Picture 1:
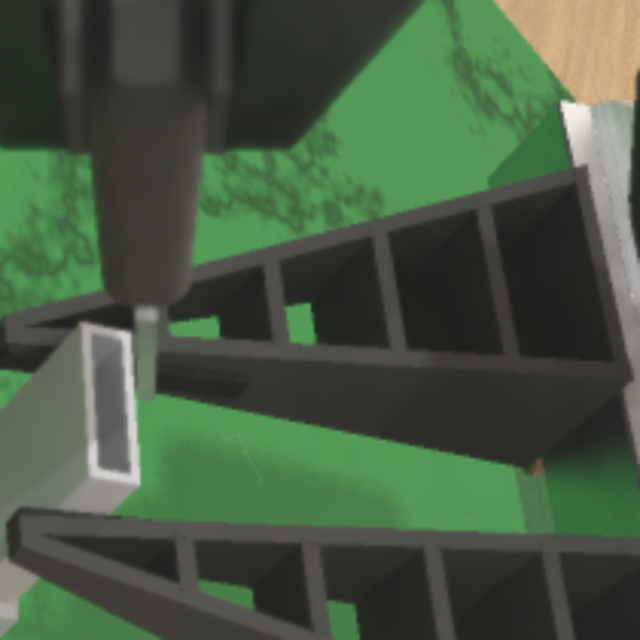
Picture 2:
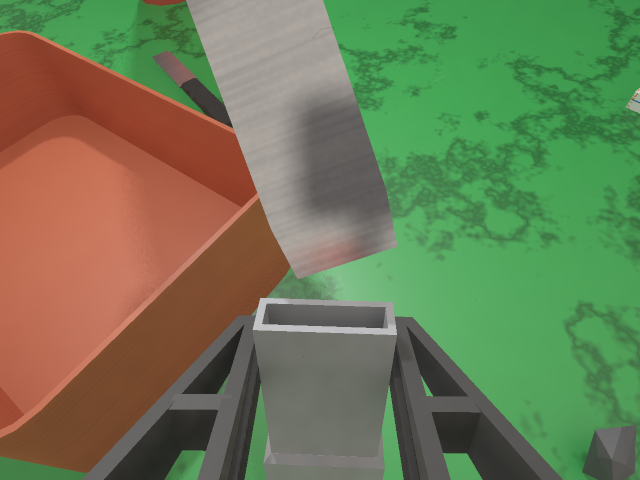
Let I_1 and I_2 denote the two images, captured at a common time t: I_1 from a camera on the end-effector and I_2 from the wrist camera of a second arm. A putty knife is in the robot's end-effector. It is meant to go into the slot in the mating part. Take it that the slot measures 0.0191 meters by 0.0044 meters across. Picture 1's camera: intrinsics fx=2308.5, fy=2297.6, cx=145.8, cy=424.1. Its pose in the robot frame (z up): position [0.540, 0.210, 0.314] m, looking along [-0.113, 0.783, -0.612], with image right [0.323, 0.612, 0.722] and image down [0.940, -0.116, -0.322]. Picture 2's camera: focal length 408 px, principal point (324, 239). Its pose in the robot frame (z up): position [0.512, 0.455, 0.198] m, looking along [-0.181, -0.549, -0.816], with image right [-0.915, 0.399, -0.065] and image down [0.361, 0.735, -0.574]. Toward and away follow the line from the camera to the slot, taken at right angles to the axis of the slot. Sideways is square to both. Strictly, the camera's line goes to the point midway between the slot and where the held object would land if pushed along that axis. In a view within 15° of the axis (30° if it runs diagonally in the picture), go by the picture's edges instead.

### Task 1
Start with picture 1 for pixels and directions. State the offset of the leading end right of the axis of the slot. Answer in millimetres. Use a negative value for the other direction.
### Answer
-2.2
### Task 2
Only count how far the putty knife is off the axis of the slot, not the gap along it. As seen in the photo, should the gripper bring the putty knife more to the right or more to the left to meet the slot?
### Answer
It should bring it more to the right.
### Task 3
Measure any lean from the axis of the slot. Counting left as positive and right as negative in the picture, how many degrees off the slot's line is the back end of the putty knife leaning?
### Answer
6.5°
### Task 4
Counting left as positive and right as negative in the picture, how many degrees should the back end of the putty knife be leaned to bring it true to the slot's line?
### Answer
-6.5°
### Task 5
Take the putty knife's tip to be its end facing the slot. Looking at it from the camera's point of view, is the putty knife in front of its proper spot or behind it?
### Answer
behind
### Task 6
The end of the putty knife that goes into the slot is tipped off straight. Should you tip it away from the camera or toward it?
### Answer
toward
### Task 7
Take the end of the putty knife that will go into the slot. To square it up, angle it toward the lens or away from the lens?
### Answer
Toward the lens
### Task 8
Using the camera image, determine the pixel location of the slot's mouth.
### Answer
(110, 402)
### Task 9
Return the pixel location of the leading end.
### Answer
(146, 340)
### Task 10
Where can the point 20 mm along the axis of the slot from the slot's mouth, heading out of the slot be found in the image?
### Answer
(188, 324)
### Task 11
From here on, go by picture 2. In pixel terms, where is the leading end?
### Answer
(346, 262)
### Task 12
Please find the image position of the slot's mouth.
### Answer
(325, 315)
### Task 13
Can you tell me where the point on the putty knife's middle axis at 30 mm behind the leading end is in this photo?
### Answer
(272, 52)
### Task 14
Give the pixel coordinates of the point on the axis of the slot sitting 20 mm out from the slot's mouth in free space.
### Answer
(325, 205)
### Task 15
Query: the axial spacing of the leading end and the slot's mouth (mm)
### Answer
10.5 mm
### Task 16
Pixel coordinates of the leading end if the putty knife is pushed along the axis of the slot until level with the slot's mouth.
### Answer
(344, 314)
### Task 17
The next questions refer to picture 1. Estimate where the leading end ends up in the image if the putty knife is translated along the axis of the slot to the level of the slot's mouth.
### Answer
(106, 380)
